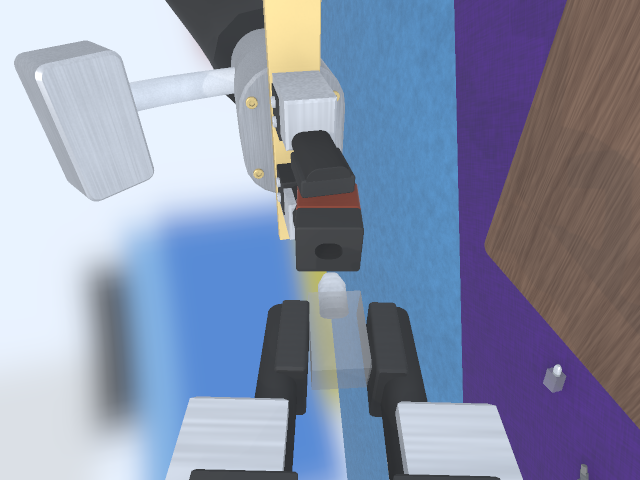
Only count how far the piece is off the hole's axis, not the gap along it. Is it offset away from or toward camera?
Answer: Toward

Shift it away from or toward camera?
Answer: Away

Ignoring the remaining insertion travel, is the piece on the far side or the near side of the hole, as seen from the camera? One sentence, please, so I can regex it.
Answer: It is on the near side.

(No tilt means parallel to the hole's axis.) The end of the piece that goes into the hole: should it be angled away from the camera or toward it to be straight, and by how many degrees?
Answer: Away from the camera, 8°

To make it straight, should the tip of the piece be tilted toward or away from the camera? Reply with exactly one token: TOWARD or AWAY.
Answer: AWAY

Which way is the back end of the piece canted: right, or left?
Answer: It's canted right.

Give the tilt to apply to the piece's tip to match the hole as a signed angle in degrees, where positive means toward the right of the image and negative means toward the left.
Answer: +2°

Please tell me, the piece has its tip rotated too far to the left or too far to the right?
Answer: Too far to the left.
